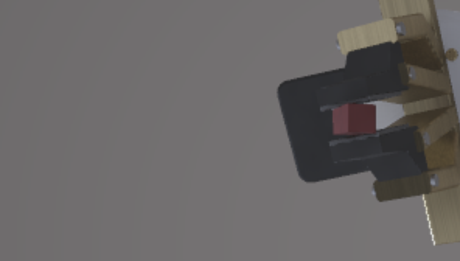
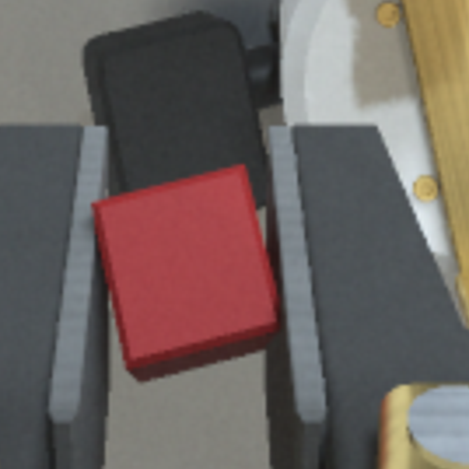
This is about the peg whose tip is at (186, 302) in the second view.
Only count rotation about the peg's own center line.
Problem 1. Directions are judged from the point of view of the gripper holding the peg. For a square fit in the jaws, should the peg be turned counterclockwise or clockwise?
Clockwise
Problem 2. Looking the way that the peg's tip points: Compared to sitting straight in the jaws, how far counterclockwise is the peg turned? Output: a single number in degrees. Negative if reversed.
14
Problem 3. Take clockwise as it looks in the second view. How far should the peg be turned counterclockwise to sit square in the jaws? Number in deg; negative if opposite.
-14
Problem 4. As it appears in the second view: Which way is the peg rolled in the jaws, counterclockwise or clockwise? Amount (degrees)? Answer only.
14 degrees counterclockwise
